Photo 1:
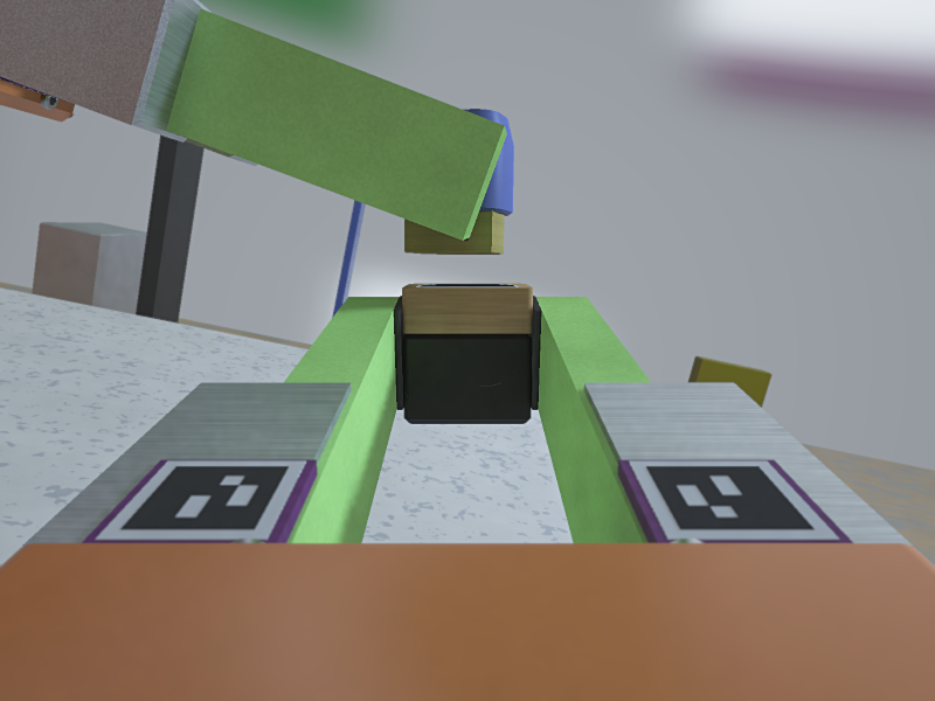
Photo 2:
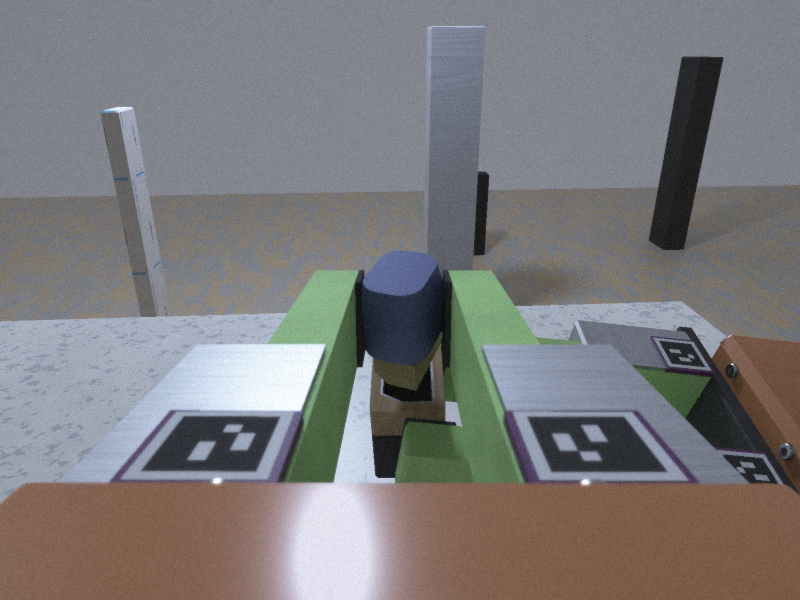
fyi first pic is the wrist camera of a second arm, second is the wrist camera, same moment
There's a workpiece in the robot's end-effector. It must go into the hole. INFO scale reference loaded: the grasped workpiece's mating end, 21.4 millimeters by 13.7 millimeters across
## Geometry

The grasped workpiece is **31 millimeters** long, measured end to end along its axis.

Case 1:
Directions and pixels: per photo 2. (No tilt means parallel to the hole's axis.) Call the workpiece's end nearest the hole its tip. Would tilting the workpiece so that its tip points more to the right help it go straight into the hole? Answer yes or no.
no
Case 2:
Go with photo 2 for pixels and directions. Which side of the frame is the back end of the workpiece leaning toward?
Left
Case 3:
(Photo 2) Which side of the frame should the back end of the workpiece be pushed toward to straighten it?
Right
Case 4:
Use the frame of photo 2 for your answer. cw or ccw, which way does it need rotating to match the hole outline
ccw
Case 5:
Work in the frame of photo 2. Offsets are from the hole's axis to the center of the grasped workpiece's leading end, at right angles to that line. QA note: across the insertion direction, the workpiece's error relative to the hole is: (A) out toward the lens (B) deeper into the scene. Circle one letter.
A
